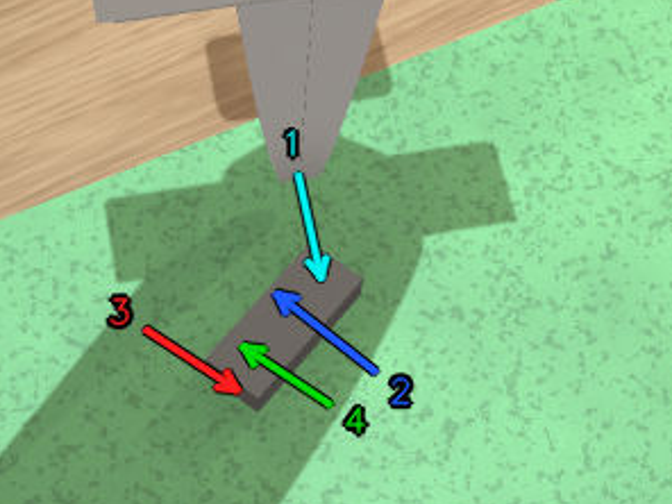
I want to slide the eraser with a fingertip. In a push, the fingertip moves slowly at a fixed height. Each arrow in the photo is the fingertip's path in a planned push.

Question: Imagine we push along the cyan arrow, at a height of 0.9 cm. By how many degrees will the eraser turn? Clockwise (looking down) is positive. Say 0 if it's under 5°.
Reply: 12
